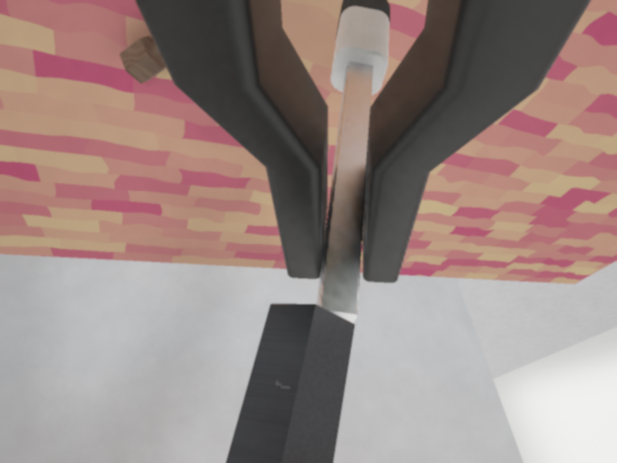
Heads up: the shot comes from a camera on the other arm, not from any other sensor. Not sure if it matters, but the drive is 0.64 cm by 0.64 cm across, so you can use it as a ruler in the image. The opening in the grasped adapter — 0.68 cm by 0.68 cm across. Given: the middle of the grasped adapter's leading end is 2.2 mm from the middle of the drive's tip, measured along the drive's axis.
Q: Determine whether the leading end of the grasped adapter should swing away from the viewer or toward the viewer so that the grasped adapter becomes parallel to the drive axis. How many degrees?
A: 0 degrees

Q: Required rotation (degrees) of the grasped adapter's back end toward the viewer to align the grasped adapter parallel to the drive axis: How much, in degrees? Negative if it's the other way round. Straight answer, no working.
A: 0

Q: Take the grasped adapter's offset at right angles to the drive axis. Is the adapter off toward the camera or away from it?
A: toward

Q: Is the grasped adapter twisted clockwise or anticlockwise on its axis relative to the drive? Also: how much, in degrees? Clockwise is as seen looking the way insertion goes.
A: 31 degrees anticlockwise

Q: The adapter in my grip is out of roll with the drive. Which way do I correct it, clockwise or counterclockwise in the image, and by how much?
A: Clockwise, by 31°.

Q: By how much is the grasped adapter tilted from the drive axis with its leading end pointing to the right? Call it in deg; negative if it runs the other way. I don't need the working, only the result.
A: 5

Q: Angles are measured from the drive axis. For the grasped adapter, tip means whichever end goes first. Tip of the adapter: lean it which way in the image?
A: Left

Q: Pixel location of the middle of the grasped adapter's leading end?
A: [310, 321]

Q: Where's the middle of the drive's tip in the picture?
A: [335, 318]

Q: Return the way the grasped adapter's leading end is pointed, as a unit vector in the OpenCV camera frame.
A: [0.21, -0.82, 0.54]
